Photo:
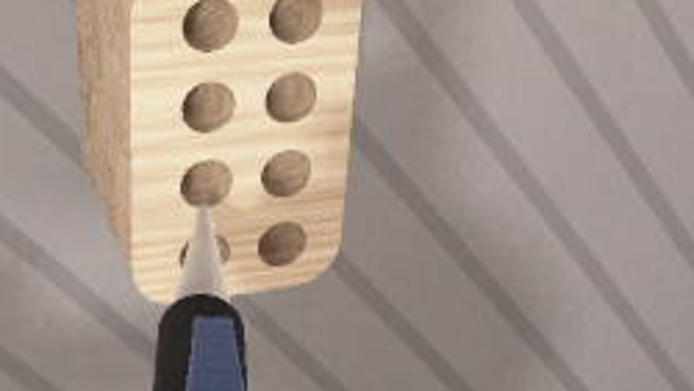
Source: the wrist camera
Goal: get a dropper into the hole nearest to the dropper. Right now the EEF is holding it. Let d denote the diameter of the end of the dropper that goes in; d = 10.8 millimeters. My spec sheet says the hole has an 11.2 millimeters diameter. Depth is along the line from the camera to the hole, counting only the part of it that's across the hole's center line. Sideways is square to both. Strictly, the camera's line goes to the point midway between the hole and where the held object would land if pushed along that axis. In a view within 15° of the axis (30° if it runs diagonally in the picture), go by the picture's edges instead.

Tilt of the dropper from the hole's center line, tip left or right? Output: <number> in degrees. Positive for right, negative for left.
+11

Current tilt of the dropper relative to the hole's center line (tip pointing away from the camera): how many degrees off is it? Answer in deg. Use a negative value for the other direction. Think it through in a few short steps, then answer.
Tip at (203, 210)
30 mm back along its center line: (202, 276)
If it were straight, that would be at (252, 294)
The difference has a component of 35.4 px towards the camera
At about 4.53 px/mm, that's 35.4 / 4.53 = 7.8 mm
Its rear end leans asin(7.8 / 30) = 15° that way, so its tip points away from the camera
Answer: +15

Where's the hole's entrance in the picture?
(206, 184)

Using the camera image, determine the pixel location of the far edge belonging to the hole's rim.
(218, 203)

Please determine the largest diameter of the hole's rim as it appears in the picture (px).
55

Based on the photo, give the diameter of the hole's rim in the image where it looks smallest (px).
45

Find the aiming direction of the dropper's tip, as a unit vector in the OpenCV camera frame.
[0.01, -0.35, 0.94]

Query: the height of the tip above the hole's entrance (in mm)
9.5

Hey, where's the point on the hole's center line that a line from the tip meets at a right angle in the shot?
(220, 206)
